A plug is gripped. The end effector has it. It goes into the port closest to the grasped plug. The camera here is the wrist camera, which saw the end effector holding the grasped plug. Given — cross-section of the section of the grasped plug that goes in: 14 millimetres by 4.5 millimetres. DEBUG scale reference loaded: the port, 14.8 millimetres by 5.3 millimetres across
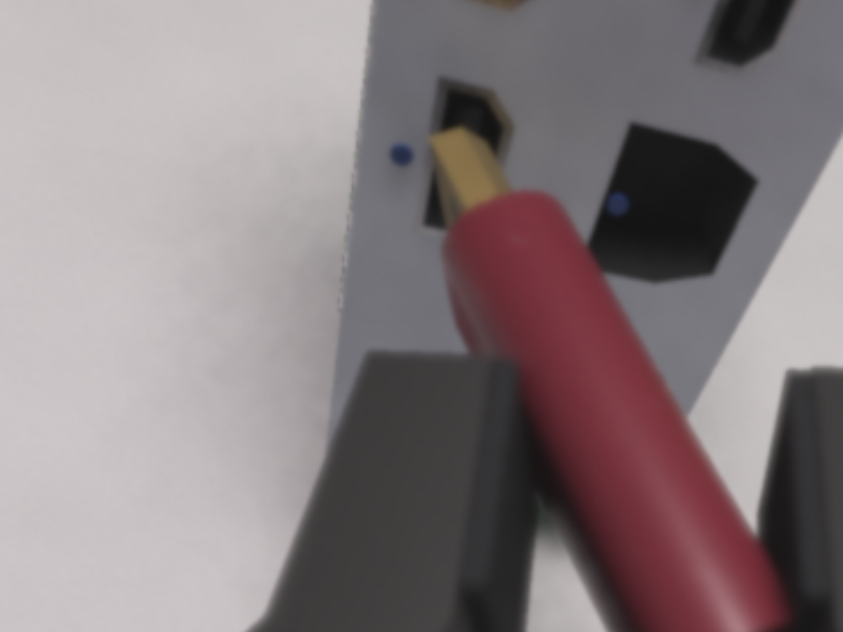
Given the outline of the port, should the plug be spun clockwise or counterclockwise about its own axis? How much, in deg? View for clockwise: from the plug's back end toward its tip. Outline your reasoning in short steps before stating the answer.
Across its tip, its midline runs from [440, 199] to [490, 184]
Matched to the port, that would run from [440, 193] to [490, 191]
So it's rolled about 19° counterclockwise
Final answer: 19° clockwise

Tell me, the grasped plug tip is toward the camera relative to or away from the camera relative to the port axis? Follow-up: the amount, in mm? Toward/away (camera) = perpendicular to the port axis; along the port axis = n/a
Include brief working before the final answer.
Tip at [465, 192], port at [463, 167]
Gap along the axis ≈ 6.2 mm
Pushed straight in, it lands at [466, 147]
Its miss has a component of 20.2 px toward the camera
Scale that way ≈ 9.64 px/mm
Offset = 20.2 / 9.64 = 2.1 mm
Final answer: 2.1 mm toward

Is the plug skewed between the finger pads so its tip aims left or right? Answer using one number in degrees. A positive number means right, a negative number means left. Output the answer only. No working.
-28

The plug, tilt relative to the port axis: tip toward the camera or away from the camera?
Toward

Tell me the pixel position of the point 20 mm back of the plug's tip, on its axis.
[561, 371]

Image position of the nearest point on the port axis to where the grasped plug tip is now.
[462, 212]
